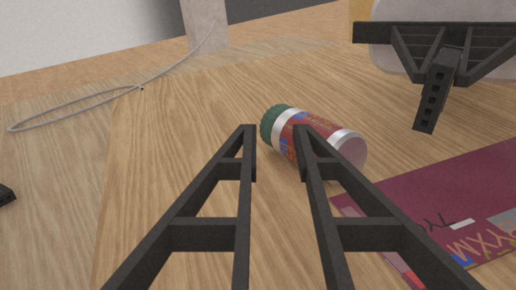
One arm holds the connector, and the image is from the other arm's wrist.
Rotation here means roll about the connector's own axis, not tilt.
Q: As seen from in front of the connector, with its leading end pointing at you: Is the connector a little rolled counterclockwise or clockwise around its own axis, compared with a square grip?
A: clockwise
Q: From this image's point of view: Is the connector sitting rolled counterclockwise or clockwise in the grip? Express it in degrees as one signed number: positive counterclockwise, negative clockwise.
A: -9
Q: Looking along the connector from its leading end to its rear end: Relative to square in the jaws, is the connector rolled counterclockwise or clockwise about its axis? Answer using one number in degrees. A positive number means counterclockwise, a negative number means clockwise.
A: -9
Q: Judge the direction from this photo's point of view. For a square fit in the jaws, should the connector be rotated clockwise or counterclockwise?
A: counterclockwise
